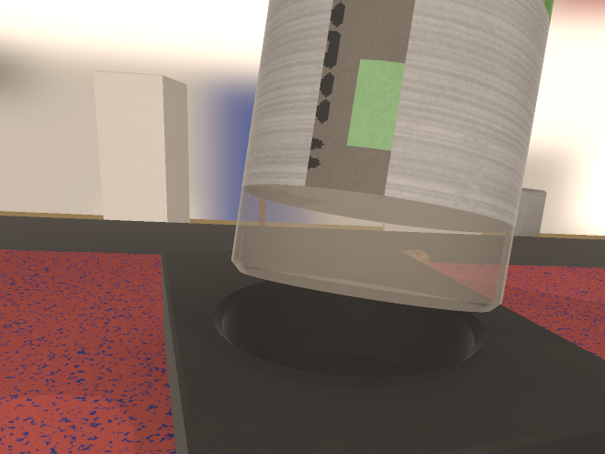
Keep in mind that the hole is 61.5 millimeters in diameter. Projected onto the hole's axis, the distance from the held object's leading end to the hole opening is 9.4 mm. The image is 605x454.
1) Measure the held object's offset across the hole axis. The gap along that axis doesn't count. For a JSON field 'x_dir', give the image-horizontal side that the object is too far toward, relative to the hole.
right
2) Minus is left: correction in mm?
-3 mm
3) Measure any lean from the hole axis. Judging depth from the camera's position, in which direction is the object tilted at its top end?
Away from the camera's position
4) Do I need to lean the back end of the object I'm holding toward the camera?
Yes.
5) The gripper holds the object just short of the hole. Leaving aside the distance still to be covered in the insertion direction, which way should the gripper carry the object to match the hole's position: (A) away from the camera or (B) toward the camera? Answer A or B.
A
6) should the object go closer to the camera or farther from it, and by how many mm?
farther from the camera, 8 mm
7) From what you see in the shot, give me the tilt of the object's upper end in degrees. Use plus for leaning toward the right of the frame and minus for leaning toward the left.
5°
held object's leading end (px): [363, 288]
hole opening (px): [348, 313]
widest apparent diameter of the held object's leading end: 253 px
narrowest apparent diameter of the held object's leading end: 15 px
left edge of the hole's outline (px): [226, 304]
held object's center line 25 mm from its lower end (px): [380, 179]
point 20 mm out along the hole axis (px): [354, 235]
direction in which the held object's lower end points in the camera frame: [-0.15, 0.99, 0.04]
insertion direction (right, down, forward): [-0.06, 0.96, 0.29]
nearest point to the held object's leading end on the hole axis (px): [351, 277]
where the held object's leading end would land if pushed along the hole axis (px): [360, 326]
